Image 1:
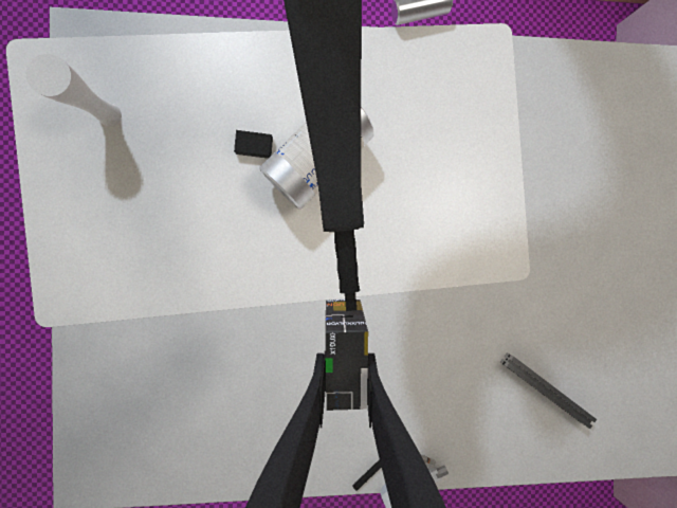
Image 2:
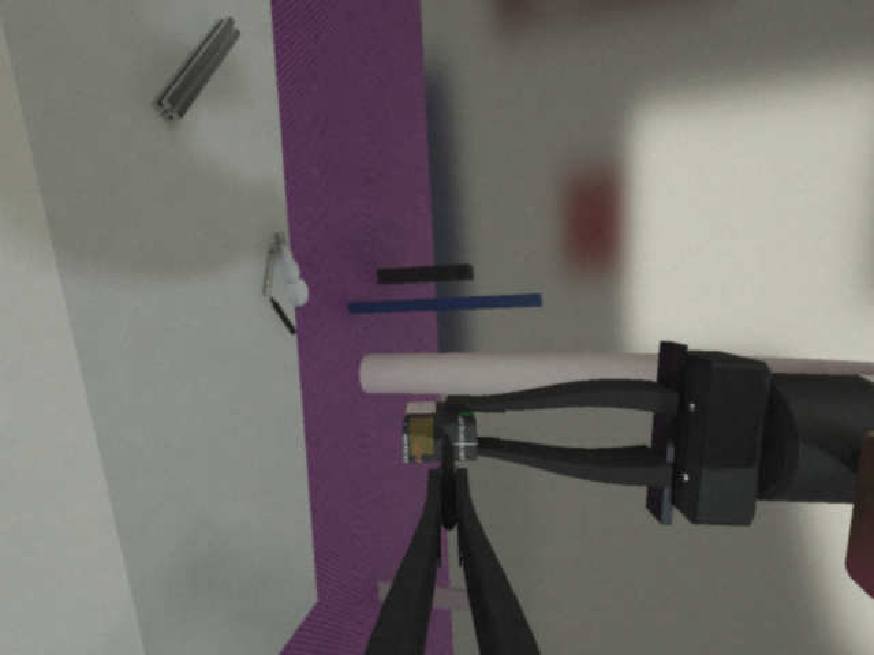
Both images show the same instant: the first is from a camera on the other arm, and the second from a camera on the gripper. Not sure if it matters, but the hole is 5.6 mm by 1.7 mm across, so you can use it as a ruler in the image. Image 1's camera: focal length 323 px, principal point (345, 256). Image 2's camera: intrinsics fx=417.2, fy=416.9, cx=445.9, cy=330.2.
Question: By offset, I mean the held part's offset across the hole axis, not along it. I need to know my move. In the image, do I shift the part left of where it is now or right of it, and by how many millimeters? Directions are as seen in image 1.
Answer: Left of it, 1.9 mm
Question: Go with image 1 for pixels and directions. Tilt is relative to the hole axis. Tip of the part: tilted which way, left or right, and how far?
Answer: 5.4° to the right
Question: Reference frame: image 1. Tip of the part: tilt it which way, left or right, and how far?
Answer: 5.4° to the left
